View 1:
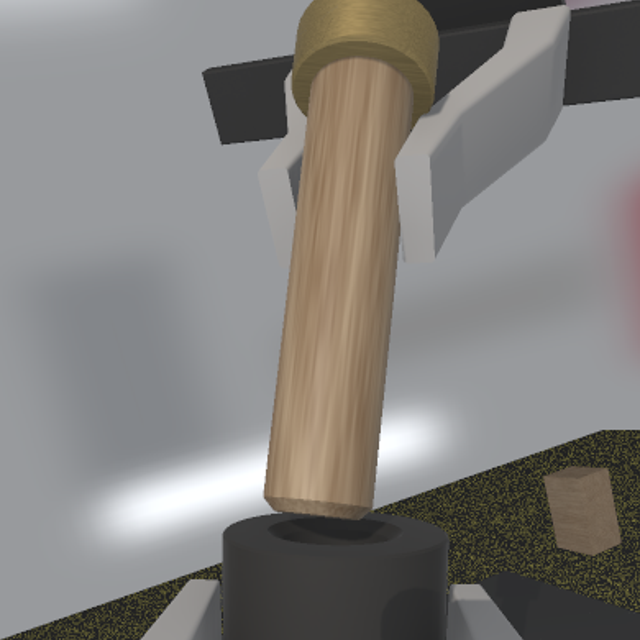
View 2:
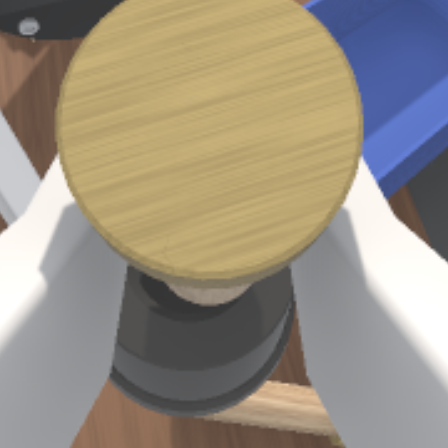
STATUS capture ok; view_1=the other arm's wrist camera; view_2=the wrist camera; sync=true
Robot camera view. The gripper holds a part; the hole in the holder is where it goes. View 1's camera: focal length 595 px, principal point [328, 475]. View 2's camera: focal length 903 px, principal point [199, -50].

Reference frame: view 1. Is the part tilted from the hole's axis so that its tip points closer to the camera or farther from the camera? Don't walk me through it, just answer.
Closer
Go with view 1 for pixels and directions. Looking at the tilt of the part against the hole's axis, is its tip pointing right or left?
Left
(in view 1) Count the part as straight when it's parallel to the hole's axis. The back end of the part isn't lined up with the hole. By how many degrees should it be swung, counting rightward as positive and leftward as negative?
-5°
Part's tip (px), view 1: [316, 515]
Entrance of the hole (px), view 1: [335, 529]
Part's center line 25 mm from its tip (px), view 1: [333, 363]
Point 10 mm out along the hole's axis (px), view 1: [336, 466]
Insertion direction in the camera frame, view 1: [-0.01, 0.99, 0.12]
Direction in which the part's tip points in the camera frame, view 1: [-0.11, 0.99, -0.09]
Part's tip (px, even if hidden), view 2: [208, 247]
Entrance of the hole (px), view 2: [189, 253]
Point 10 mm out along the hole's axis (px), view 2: [190, 229]
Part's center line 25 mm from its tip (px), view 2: [209, 223]
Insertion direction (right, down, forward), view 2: [-0.02, 0.62, 0.79]
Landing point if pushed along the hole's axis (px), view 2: [208, 251]
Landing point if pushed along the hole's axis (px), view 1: [316, 528]
